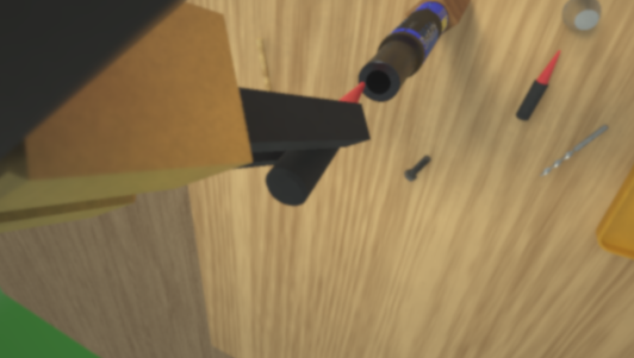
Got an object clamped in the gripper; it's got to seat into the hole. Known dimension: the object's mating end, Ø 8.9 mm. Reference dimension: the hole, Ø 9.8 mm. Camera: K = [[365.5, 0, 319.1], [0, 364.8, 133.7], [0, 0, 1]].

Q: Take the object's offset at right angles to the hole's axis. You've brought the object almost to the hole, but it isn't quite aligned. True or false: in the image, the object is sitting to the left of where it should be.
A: True

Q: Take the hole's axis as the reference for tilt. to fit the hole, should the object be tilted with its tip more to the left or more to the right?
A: right

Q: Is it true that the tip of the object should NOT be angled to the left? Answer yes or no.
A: yes

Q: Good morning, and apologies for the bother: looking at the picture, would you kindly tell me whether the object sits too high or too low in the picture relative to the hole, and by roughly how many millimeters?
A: Too high, by 1.8 mm

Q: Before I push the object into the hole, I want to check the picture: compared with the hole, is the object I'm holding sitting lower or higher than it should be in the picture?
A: higher

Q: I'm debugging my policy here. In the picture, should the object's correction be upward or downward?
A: Downward

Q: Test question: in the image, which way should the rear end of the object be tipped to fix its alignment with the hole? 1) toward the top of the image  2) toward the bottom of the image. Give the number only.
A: 1
